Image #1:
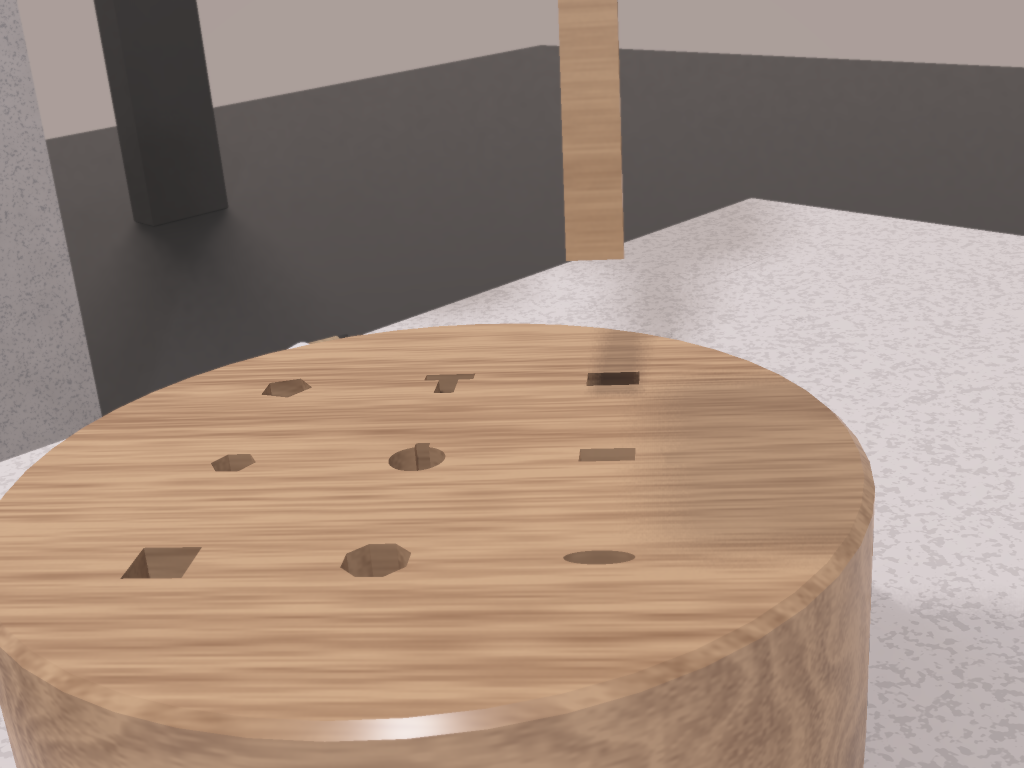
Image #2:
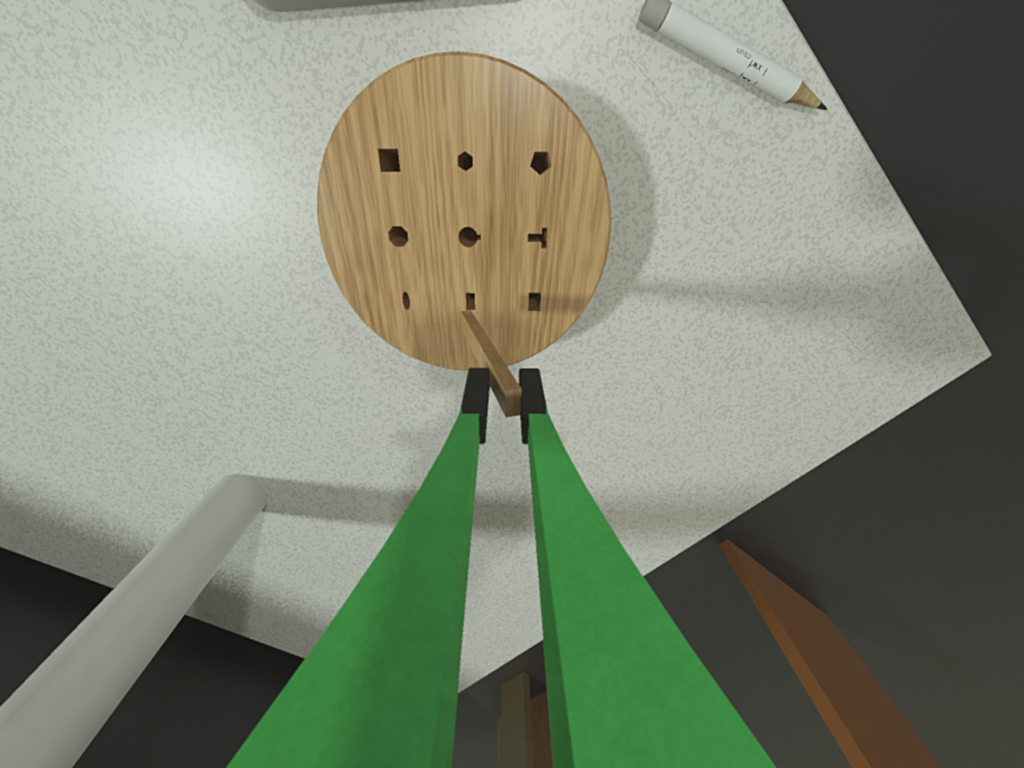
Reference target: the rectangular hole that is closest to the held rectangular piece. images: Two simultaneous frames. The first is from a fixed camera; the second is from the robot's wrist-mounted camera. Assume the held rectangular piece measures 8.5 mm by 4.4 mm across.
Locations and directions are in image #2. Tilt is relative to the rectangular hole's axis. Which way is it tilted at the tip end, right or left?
left
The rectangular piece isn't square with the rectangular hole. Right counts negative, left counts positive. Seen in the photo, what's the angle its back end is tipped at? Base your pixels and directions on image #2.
-15°
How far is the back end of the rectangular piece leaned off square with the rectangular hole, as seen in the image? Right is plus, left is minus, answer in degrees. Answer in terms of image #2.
15°
